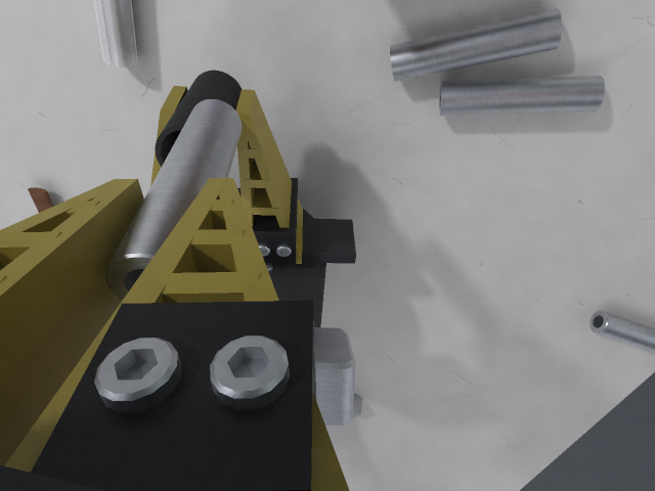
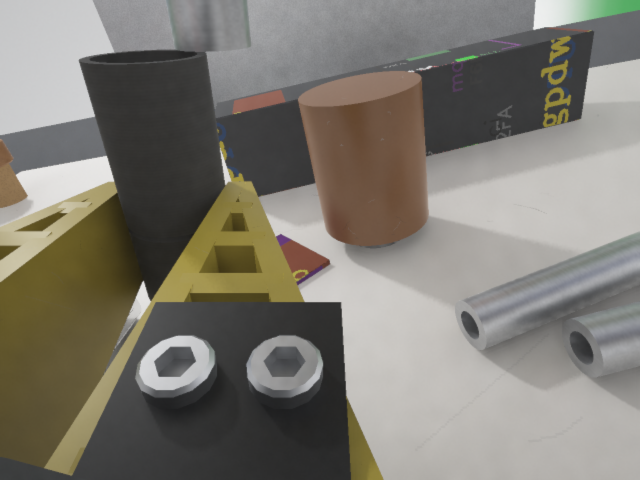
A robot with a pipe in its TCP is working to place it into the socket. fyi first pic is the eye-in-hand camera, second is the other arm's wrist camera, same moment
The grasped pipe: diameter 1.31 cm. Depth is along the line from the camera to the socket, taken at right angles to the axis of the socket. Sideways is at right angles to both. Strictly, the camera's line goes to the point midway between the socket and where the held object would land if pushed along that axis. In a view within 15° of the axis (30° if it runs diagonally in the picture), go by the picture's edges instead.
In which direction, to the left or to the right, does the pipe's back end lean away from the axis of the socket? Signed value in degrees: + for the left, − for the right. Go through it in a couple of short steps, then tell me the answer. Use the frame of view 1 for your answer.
Leading end at (216, 123)
30 mm back along its center line: (189, 188)
If it were straight, that would be at (189, 186)
The difference has a component of 0.8 px to the right
At about 5.22 px/mm, that's 0.8 / 5.22 = 0.2 mm
Its back end leans asin(0.2 / 30) = 0° that way
So: 0
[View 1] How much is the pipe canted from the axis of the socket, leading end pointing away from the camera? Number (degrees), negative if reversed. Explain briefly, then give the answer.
If it were straight, the pipe would be seen about 27° from end-on
It's seen about 28° from end-on
Its back end leans 28 - 27 = 1° further from the camera, so its leading end points nearer to the camera
So: -1
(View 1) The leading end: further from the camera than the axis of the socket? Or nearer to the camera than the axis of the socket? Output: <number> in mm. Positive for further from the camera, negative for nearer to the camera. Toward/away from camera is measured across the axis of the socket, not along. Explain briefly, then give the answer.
View 1: leading end at (216, 123), socket at (190, 156)
View 2: leading end at (213, 46), socket at (145, 56)
Let g be the gap along the axis, d the offset away from view 1's camera, and s the offset to the right in view 1
s ≈ 2.6 mm
In view 1 it looks -10.6 mm out along the axis: 0.53 g + 0.84 d - 0.02 s = -10.6
In view 2 it looks 0.9 mm out along the axis: 1.0 g - 0.06 d - 0.08 s = 0.9
Solving: g = 0.3 mm, d = -12.8 mm
So: -12.8
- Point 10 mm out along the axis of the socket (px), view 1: (181, 175)
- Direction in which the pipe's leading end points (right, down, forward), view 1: [-0.02, -0.66, 0.75]
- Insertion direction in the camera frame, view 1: [-0.03, -0.65, 0.76]
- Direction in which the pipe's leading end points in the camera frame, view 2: [0.01, 0.85, 0.53]
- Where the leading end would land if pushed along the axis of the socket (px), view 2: (214, 48)
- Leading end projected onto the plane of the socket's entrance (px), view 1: (216, 123)
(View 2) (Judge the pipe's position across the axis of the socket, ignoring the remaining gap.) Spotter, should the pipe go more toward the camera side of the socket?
Yes
